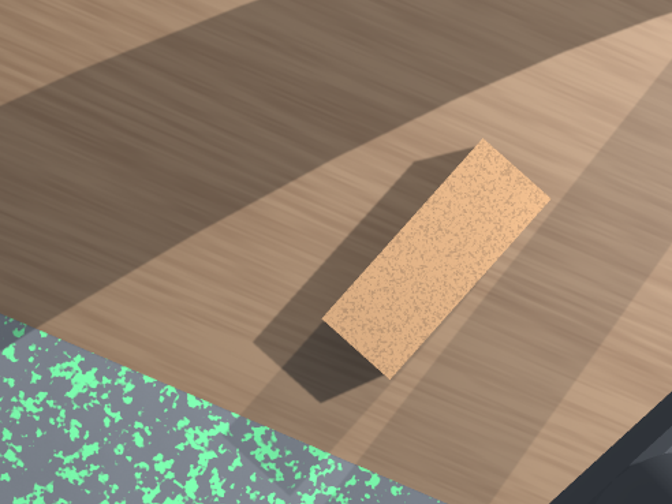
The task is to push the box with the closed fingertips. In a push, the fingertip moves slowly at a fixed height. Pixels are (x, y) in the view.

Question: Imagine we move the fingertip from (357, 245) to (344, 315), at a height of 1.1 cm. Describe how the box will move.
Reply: It slides, and turns counterclockwise by about 10° (seen from above).
